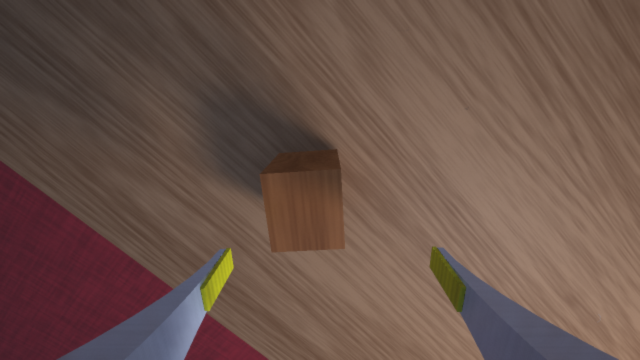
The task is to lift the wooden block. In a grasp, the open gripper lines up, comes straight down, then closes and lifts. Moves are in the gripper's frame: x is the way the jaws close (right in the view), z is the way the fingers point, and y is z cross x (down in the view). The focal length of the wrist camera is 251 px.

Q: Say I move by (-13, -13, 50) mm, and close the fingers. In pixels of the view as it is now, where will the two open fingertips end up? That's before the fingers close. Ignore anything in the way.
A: (238, 191) and (378, 189)

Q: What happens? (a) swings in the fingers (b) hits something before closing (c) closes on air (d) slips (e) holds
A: e
